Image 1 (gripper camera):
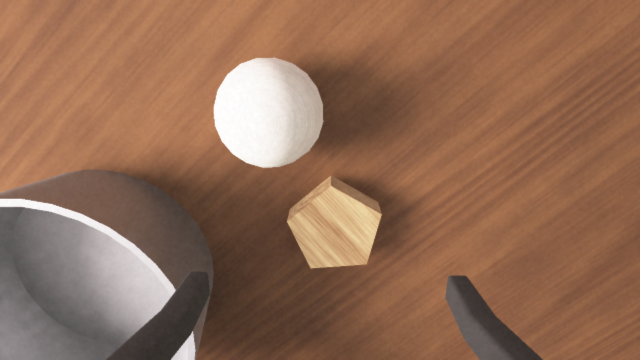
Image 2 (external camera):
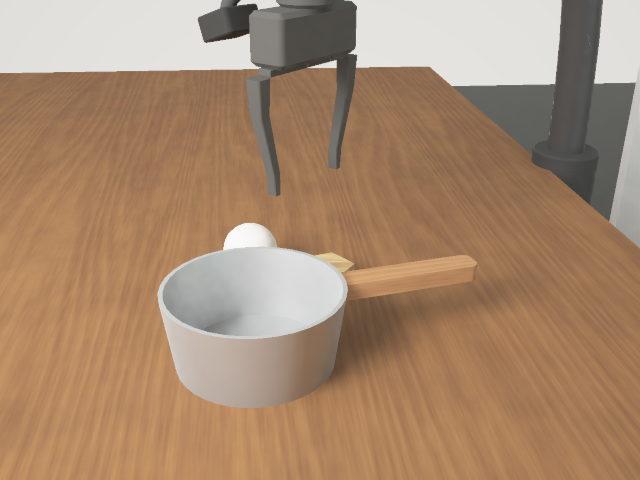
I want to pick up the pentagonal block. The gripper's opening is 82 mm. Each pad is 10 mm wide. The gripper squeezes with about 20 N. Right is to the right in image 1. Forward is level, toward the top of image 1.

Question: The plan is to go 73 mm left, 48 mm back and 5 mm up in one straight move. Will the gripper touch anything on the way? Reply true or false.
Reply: false
